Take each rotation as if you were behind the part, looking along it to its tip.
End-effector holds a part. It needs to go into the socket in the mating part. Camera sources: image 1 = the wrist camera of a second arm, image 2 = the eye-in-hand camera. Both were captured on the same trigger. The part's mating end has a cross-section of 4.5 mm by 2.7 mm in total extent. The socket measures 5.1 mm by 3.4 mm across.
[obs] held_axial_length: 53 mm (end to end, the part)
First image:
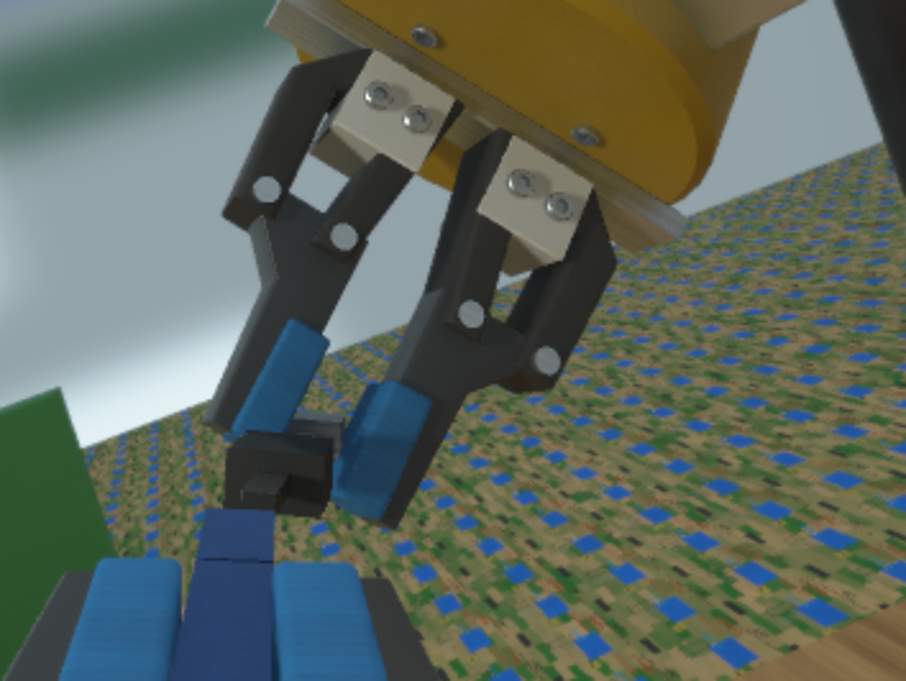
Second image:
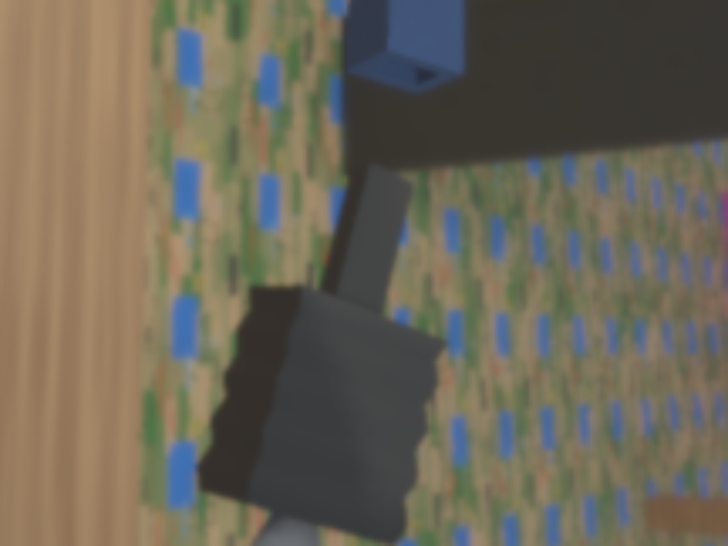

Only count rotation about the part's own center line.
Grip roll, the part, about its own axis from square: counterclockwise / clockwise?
clockwise
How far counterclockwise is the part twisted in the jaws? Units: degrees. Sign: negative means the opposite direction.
-29
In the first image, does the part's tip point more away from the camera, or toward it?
toward
